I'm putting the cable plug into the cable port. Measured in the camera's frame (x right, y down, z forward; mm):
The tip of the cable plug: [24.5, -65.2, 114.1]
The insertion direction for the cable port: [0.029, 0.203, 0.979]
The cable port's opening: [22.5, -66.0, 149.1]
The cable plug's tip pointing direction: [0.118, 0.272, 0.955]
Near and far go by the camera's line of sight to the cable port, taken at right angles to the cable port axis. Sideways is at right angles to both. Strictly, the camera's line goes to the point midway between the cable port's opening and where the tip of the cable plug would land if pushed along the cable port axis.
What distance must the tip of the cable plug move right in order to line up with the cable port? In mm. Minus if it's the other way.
-4.7

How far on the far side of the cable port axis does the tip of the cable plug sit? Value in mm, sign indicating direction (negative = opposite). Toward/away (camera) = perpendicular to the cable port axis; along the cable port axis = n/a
-7.0

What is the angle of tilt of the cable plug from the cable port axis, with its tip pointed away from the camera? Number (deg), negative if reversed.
-3
